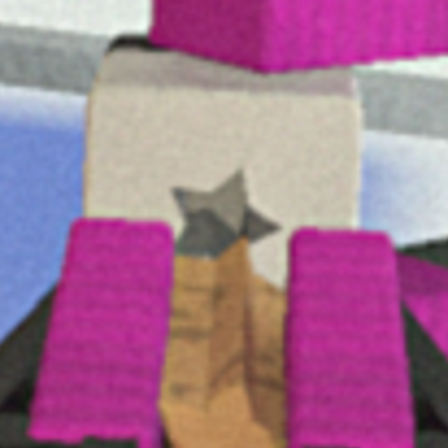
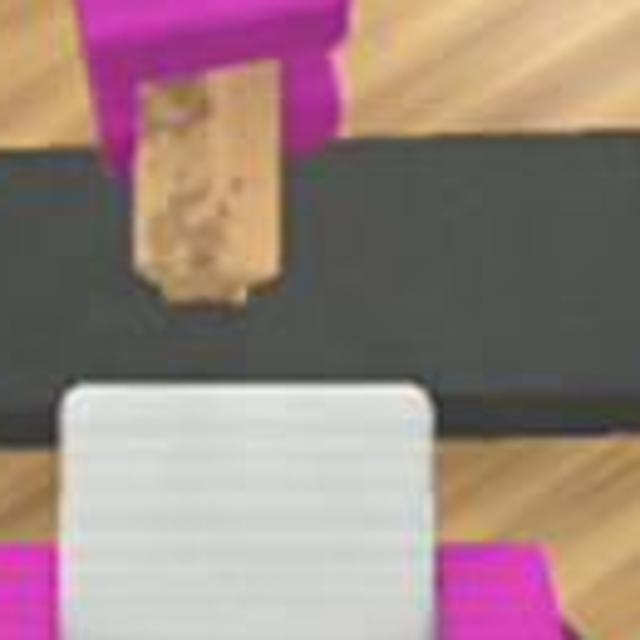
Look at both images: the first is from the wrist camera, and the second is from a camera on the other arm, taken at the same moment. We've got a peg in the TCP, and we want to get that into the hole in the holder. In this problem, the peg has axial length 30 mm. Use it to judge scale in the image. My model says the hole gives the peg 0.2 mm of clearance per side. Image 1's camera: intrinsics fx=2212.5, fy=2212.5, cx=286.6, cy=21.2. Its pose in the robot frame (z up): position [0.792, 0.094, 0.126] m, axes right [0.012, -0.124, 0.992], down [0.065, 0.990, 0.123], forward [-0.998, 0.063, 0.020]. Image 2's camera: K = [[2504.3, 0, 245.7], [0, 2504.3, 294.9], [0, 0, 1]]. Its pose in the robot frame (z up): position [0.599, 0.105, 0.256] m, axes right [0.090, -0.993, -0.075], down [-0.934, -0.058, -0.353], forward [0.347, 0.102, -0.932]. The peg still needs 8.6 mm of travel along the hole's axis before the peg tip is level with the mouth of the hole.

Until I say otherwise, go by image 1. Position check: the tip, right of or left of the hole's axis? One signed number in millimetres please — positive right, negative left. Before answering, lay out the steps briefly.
Tip at [226, 290], hole at [219, 225]
Gap along the axis ≈ 8.6 mm
Pushed straight in, it lands at [227, 256]
Its miss has a component of 8.0 px right
Scale that way ≈ 14.36 px/mm
Offset = 8.0 / 14.36 = 0.6 mm
Answer: 0.6

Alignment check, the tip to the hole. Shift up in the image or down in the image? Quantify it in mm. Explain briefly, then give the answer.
Tip at [226, 290], hole at [219, 225]
Gap along the axis ≈ 8.6 mm
Pushed straight in, it lands at [227, 256]
Its miss has a component of 31.6 px down in the image
Scale that way ≈ 13.96 px/mm
Offset = 31.6 / 13.96 = 2.3 mm
Answer: 2.3 mm up
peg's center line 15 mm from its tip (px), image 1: [222, 360]
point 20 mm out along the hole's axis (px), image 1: [214, 306]
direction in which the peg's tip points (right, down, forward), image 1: [-0.01, -0.15, 0.99]
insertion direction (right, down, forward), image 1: [-0.01, -0.15, 0.99]
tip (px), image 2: [205, 286]
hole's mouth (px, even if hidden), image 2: [246, 438]
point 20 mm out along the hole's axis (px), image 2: [246, 103]
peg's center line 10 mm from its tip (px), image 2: [206, 120]
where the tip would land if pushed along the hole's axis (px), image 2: [205, 435]

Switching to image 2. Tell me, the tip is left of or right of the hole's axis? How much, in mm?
2.2 mm left

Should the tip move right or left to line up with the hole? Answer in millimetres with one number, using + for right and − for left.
2.2
